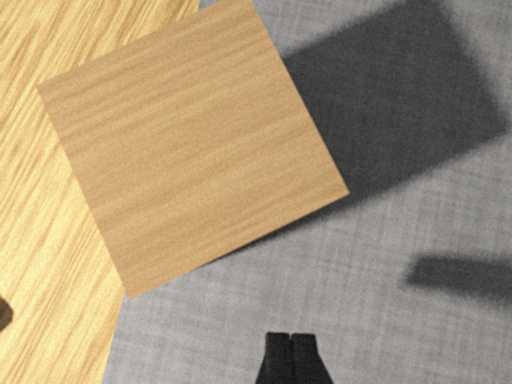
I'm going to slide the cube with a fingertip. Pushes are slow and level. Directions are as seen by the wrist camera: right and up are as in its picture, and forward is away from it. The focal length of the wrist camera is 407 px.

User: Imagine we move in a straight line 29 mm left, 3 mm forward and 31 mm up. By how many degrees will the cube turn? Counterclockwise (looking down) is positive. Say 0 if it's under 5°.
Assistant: -15

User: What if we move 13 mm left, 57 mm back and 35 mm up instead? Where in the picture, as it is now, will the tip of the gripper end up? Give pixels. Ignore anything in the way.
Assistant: (229, 259)
